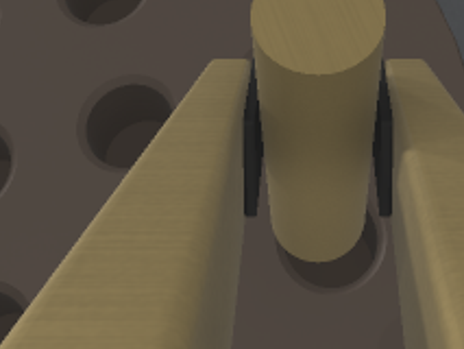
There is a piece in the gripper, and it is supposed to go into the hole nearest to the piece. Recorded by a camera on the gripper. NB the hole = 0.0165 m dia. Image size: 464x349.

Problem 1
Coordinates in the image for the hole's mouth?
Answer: (331,236)
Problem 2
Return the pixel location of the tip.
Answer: (317,214)
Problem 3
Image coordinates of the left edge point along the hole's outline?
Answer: (283,236)
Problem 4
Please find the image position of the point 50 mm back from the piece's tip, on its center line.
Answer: (318,63)
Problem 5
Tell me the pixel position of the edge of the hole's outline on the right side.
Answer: (378,236)
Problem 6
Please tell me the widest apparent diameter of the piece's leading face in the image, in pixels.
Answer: 94 px
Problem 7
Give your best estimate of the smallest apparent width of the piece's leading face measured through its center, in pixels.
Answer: 92 px
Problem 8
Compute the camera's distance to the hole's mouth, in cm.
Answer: 17.4 cm
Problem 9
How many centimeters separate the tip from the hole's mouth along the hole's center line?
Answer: Unclear when looking along the axis: probably 0.10 to 1.90 cm. A look from the side would settle it.
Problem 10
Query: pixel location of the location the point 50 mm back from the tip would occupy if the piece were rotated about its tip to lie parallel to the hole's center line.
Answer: (317,95)
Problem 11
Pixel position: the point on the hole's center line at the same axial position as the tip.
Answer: (331,219)
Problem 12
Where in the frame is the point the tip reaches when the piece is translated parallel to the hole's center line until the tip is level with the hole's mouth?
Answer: (317,232)
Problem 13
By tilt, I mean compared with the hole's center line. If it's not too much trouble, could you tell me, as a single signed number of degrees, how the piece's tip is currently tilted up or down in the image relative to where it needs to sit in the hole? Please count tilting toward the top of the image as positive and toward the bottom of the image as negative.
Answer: -4.9°
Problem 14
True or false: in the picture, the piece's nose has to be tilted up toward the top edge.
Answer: True
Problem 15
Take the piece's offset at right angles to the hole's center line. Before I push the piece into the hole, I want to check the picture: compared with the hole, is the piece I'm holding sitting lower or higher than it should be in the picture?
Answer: higher
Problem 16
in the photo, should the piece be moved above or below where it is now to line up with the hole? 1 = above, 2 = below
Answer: 2
